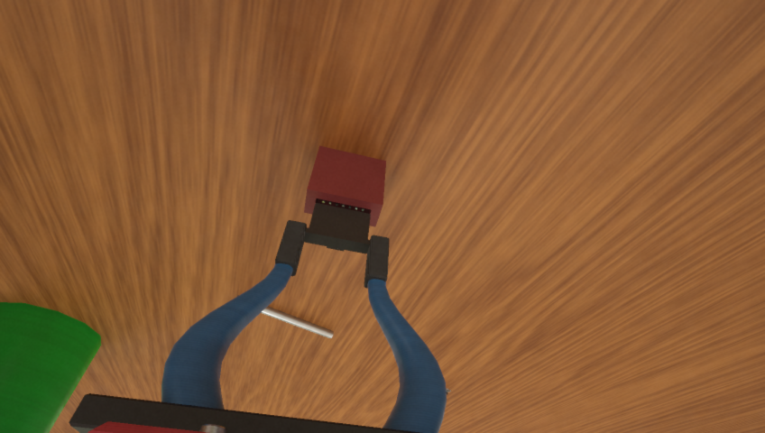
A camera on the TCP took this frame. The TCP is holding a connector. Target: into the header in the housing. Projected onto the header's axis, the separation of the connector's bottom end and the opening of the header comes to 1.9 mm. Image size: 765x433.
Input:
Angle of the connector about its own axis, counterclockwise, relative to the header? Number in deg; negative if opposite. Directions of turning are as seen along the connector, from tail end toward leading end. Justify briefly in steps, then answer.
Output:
Across its leading end, its midline runs from (314, 206) to (369, 217)
Matched to the header, that would run from (314, 206) to (369, 217)
So it's rolled about 0°
=> 0
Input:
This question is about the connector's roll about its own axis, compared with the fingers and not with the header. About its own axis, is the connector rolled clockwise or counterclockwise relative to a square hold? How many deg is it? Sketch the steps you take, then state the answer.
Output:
Across its leading end, its midline runs from (314, 206) to (369, 217)
Square in the fingers, that would run from (314, 207) to (369, 217)
So it's rolled about 2° clockwise
=> 2° clockwise
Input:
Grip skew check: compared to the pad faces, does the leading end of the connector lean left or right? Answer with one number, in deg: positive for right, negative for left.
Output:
0
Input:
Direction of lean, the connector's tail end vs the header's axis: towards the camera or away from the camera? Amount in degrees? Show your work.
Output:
If it were straight, the connector would be seen about 46° from end-on
It's seen about 46° from end-on
Its tail end leans 46 - 46 = 0°
=> 0°
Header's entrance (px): (342, 208)
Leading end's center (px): (342, 212)
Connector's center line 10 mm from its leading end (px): (338, 232)
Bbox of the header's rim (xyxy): [314, 198, 371, 219]
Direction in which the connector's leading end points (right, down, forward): [0.05, -0.72, 0.69]
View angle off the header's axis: 46°
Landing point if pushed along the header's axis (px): (343, 208)
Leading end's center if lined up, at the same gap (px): (342, 212)
